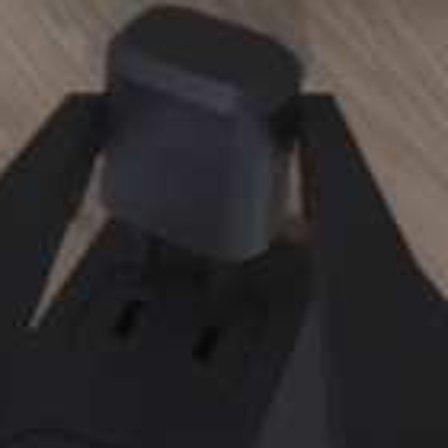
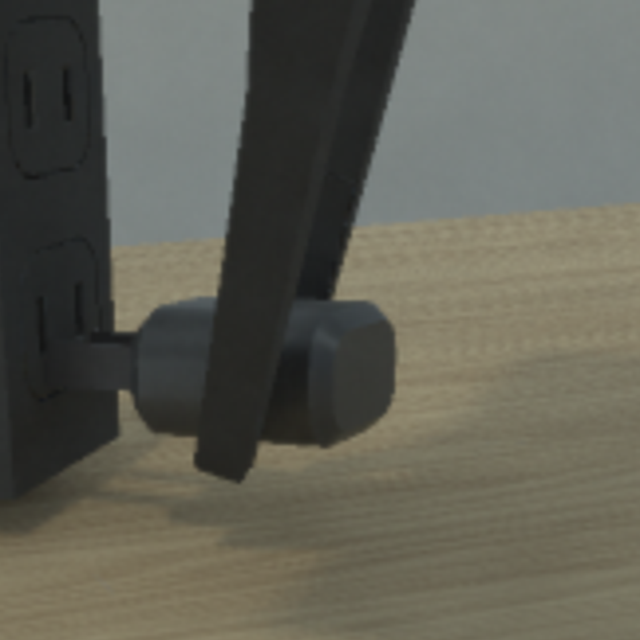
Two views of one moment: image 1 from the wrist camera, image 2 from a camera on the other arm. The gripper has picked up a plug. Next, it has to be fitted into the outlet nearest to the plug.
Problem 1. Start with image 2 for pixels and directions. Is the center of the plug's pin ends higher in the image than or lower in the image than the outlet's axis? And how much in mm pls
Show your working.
Tip at x=69, y=357, outlet at x=62, y=317
Gap along the axis ≈ 0.9 mm
Pushed straight in, it lands at x=64, y=357
Its miss has a component of 39.7 px toward the bottom of the picture
Scale that way ≈ 6.89 px/mm
Offset = 39.7 / 6.89 = 5.8 mm
Final answer: 5.8 mm lower
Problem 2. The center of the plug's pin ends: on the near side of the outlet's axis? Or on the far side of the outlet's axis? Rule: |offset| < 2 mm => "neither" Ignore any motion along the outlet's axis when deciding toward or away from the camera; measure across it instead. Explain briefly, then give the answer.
Image 2: tip at x=69, y=357, outlet at x=62, y=317
Image 1: tip at x=183, y=292, outlet at x=168, y=326
Let g be the gap along the axis, d the offset away from image 2's camera, and s the offset downward in image 2
s ≈ 5.8 mm
In image 2 it looks 1.2 mm out along the axis: 0.91 g + 0.42 d - 0.01 s = 1.2
In image 1 it looks 2.6 mm across the axis (right is positive): -0.8 d + 0.6 s = 2.6
Solving: g = 0.9 mm, d = 1.1 mm
Final answer: neither
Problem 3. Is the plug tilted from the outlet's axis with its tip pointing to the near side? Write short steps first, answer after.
If it were straight, the plug would be seen about 66° from end-on
It's seen about 60° from end-on
Its rear end leans 66 - 60 = 6° to the near side, so its tip points to the far side
Final answer: No
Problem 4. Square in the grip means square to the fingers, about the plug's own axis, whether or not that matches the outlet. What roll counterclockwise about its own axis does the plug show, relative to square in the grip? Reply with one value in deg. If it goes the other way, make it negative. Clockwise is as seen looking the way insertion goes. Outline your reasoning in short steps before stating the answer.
Across its tip, its midline runs from x=69, y=336 to x=70, y=379
Square in the fingers, that would run from x=65, y=338 to x=74, y=376
So it's rolled about 23° clockwise
Final answer: -23
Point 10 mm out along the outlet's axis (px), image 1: x=165, y=272
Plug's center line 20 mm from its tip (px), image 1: x=193, y=188
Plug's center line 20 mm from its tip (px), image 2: x=194, y=364
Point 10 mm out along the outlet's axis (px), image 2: x=126, y=319
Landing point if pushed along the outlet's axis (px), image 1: x=183, y=297
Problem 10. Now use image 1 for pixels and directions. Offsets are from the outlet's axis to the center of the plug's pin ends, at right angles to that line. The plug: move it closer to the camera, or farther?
Closer
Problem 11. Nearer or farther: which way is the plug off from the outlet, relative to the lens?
Farther
